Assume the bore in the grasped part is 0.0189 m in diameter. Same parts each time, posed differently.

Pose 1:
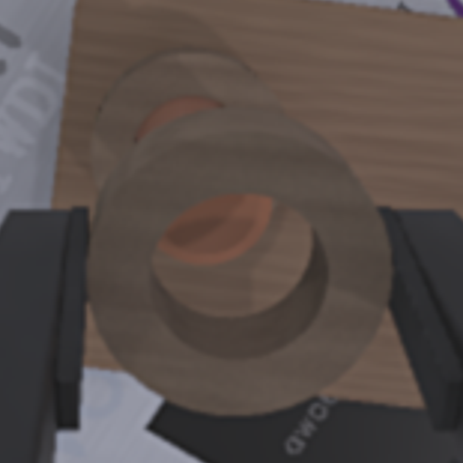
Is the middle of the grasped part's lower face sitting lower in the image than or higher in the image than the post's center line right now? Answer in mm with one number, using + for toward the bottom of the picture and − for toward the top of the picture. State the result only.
0.5

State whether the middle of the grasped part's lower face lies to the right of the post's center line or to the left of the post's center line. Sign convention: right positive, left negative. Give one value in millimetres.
1.6

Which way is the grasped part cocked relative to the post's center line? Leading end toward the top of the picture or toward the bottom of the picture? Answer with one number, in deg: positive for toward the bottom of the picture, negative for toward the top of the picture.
-5

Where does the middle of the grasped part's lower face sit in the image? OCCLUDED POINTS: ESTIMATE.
(230,242)

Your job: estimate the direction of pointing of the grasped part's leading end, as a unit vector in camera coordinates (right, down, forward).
[0.00, -0.26, 0.96]

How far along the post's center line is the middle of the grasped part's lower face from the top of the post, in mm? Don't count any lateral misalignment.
Can't tell exactly when looking along the axis: about 5 to 20 mm. A side view would help.

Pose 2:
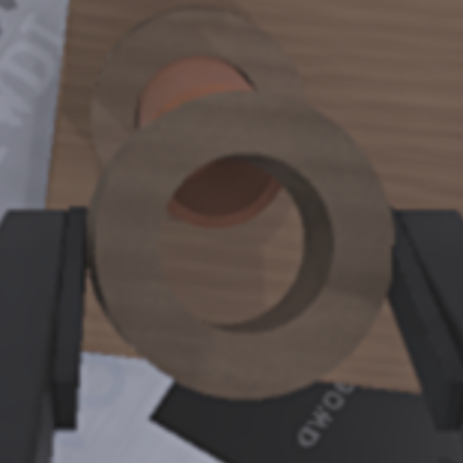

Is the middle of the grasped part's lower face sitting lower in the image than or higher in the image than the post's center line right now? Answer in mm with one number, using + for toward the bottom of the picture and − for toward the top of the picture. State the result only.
8.3

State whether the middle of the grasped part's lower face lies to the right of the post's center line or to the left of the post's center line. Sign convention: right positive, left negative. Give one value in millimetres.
0.5

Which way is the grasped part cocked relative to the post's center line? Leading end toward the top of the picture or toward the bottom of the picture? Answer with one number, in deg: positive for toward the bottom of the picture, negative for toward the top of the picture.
14

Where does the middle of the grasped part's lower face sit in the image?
(224,240)

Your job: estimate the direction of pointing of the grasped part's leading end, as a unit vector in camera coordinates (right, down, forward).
[-0.14, 0.07, 0.99]

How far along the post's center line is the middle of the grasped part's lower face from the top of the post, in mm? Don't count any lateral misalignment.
Can't tell exactly when looking along the axis: about 0 to 9 mm. A side view would help.

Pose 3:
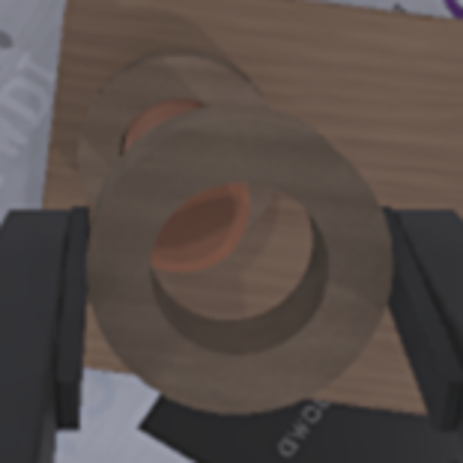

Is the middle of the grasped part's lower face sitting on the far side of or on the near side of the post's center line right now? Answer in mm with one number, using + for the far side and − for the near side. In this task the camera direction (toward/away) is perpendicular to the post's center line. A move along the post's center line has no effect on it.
-0.1

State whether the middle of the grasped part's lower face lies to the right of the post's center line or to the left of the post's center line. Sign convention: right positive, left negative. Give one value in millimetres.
5.5

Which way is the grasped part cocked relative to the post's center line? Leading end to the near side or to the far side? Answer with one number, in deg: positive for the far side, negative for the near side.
1

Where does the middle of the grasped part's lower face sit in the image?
(230,241)

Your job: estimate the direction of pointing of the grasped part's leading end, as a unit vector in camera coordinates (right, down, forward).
[0.00, -0.18, 0.98]

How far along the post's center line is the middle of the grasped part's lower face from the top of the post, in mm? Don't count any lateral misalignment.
15.5 mm

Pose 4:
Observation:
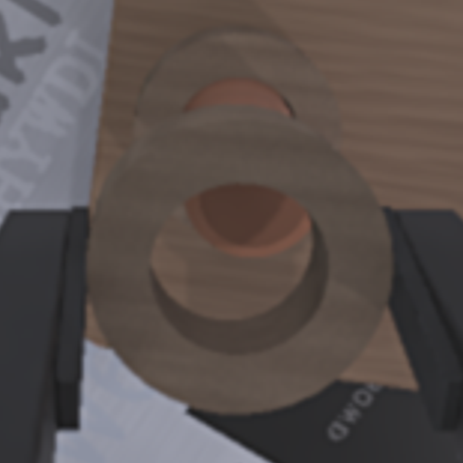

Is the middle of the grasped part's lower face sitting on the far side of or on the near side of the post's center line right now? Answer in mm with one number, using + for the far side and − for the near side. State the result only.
1.2

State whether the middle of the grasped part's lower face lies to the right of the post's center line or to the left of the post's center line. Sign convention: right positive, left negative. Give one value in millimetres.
-4.2

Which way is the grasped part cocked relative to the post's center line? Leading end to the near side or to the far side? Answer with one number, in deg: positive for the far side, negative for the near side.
2

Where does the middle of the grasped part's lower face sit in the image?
(230,241)

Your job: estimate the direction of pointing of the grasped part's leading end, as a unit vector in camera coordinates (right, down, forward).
[0.00, -0.18, 0.98]

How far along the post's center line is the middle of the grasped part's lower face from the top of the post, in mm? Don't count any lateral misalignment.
11.9 mm

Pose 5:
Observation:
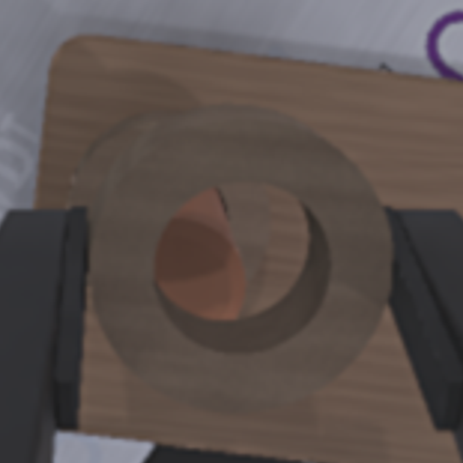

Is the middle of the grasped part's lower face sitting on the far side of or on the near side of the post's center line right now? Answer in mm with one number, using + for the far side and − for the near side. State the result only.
-8.4

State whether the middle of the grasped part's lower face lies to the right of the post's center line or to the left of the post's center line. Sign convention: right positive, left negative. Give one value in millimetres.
7.2

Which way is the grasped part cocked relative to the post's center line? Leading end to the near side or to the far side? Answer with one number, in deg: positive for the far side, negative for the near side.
0

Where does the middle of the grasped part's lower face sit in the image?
(227,241)

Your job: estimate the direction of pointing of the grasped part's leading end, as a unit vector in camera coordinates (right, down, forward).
[-0.06, -0.17, 0.98]

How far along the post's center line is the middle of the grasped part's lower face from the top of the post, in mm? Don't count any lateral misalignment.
11.3 mm

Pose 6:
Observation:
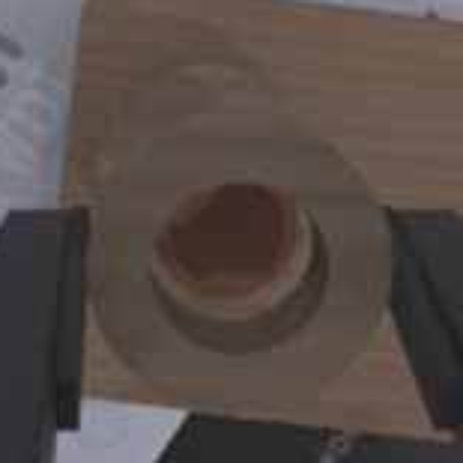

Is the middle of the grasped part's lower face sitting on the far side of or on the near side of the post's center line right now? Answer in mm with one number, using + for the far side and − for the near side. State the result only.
0.0

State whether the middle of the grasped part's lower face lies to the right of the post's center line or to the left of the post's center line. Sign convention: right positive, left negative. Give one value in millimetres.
0.0

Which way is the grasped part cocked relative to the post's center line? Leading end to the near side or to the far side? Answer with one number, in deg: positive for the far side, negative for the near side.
0

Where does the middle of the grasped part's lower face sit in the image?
(230,241)

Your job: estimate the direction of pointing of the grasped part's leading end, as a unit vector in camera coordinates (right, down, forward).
[0.00, -0.18, 0.98]

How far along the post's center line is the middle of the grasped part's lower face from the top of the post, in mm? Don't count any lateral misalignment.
4.3 mm

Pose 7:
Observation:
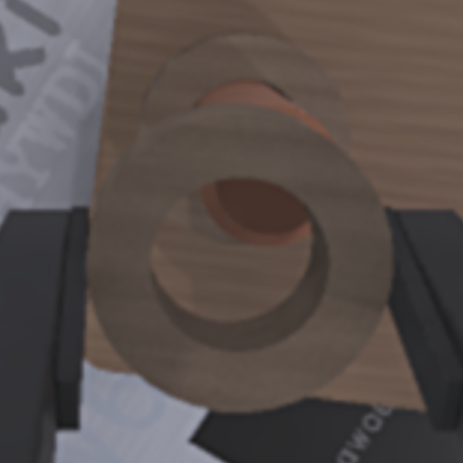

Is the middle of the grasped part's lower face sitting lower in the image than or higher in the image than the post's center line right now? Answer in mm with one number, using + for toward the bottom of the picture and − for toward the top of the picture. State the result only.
5.9

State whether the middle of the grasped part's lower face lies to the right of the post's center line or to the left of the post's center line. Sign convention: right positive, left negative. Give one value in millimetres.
-5.8

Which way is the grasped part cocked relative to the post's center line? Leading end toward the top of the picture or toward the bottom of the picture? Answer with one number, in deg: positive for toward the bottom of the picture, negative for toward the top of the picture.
0

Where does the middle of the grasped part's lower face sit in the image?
(229,241)

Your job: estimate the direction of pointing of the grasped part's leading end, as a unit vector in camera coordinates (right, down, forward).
[-0.01, -0.14, 0.99]

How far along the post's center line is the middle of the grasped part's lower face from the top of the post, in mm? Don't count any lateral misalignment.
Can't tell exactly when looking along the axis: about 0 to 11 mm. A side view would help.

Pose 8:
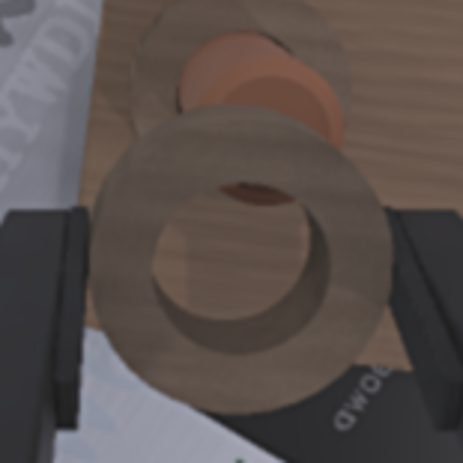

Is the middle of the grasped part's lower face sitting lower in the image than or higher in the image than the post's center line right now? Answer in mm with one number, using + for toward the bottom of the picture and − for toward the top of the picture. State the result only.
11.9

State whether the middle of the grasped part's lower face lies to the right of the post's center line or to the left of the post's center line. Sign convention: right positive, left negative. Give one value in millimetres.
-4.9

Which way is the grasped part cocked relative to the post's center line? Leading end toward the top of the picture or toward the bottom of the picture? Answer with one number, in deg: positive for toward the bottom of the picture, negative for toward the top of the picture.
0

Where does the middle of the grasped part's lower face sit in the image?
(228,241)

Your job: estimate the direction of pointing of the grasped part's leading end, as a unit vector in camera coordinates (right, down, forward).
[-0.05, -0.18, 0.98]

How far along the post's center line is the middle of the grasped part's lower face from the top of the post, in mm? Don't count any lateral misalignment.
Can't tell exactly when looking along the axis: about 0 to 6 mm. A side view would help.
